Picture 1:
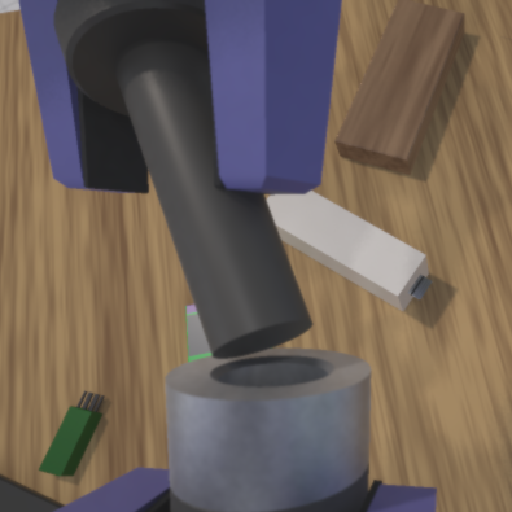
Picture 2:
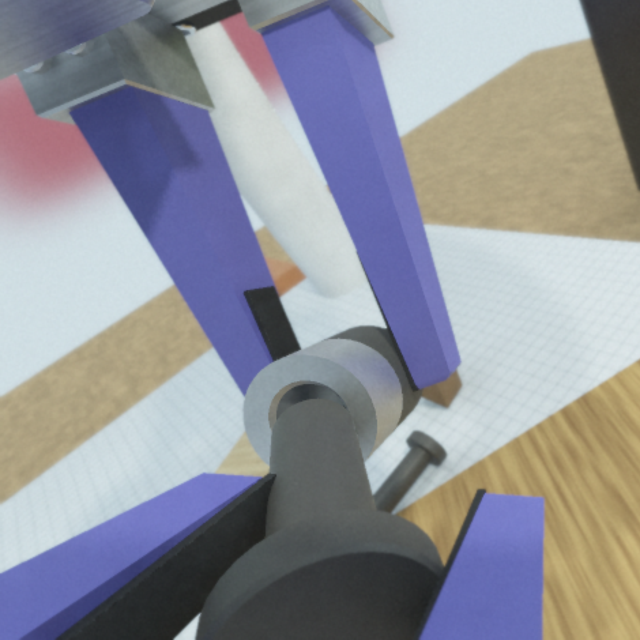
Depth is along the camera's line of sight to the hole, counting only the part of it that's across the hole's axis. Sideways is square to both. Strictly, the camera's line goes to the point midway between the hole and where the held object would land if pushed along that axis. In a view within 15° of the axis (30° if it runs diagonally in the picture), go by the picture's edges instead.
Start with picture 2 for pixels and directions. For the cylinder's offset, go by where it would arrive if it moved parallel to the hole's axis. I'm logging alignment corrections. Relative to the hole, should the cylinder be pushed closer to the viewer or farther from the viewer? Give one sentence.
It should be pushed farther from the viewer.

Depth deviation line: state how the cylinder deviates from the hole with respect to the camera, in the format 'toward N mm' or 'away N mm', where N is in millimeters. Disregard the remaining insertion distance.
toward 1.4 mm

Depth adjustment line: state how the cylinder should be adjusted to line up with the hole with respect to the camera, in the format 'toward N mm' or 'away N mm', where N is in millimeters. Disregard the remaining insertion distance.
away 1.4 mm

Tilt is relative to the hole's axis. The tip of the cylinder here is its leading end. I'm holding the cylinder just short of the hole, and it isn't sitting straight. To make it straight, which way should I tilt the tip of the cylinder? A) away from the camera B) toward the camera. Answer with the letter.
B

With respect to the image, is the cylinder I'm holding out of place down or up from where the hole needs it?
down

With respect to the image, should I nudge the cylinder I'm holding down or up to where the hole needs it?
up

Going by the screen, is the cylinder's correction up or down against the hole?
The correction is up on the screen.

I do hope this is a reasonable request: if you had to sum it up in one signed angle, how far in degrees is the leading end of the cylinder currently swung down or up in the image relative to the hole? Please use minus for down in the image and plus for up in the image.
+21°
